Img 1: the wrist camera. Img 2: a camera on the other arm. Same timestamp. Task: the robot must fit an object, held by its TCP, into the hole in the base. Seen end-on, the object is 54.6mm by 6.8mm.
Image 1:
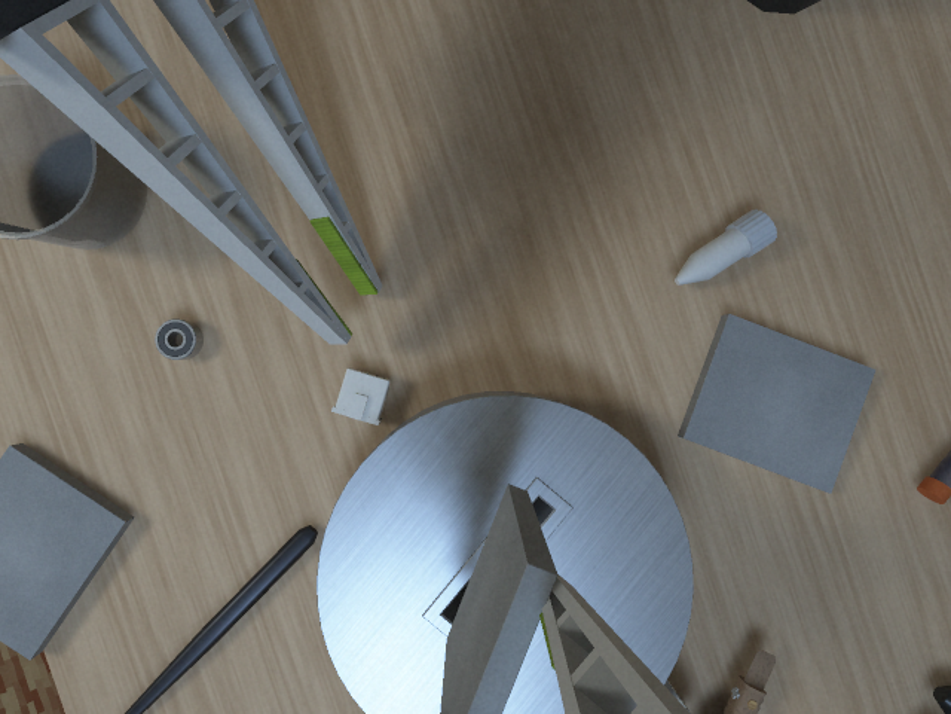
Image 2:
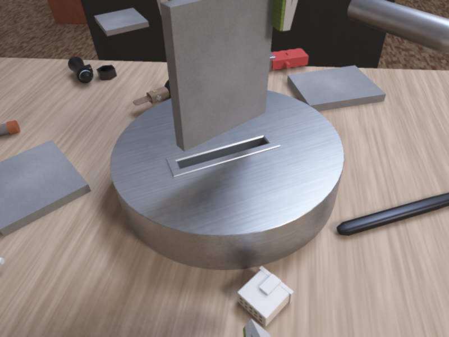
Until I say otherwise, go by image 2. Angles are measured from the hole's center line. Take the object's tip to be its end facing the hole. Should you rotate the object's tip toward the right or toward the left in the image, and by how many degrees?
Toward the right, 2.7°
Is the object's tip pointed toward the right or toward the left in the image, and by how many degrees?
Toward the left, 2.7°
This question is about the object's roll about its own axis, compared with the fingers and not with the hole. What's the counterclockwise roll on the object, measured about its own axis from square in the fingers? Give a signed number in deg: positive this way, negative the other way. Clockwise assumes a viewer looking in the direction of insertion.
18.6
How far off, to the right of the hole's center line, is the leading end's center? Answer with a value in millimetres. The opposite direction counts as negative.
1.0
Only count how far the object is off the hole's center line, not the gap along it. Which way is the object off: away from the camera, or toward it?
toward
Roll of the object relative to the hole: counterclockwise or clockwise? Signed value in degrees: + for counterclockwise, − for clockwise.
18.6
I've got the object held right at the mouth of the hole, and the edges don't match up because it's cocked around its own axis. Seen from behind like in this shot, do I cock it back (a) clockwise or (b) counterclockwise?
a
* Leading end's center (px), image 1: (486, 565)
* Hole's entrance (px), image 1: (498, 562)
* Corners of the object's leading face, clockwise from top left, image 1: (508, 483), (527, 491), (466, 646), (446, 638)
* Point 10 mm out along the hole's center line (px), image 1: (500, 572)
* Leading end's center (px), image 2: (223, 128)
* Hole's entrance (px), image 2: (223, 151)
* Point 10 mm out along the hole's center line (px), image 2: (222, 137)
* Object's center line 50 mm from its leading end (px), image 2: (223, 31)
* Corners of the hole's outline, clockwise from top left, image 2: (176, 160), (263, 136), (268, 142), (180, 168)
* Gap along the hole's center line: 22.7 mm
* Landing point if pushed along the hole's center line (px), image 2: (225, 161)
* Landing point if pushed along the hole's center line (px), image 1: (483, 542)
